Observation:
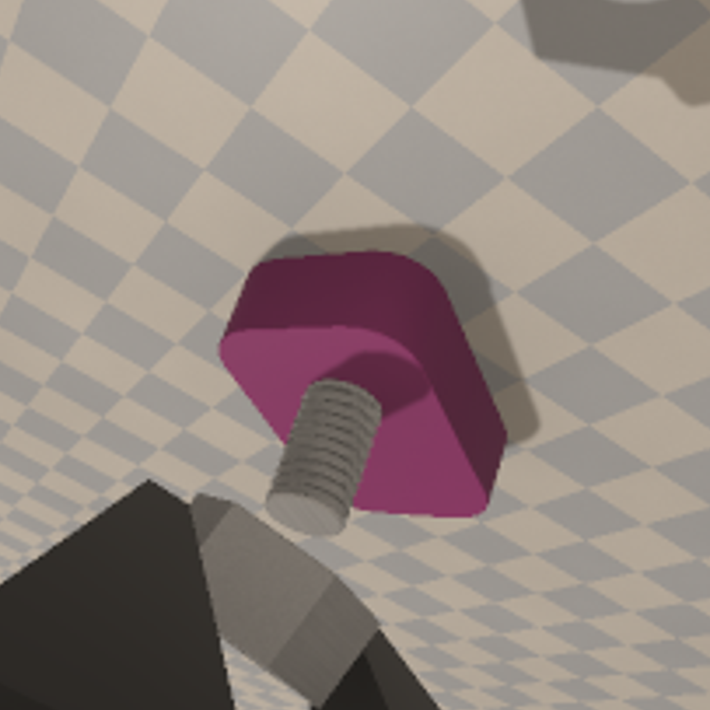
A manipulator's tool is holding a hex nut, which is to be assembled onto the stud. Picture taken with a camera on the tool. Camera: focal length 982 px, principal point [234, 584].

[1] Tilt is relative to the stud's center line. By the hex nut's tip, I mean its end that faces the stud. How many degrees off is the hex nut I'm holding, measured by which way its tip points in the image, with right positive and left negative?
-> 17°
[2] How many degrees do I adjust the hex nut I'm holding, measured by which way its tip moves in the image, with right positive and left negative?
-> -17°
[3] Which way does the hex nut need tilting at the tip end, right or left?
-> Left
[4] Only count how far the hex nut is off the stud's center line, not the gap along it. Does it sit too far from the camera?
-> No.
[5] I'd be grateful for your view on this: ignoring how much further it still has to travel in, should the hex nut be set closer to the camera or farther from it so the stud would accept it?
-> farther
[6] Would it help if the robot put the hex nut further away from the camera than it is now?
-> Yes
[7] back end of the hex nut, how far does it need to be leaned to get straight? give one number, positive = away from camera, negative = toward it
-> -13°
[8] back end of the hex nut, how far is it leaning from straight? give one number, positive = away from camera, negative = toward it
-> +13°
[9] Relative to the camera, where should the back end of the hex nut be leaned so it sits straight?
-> Toward the camera
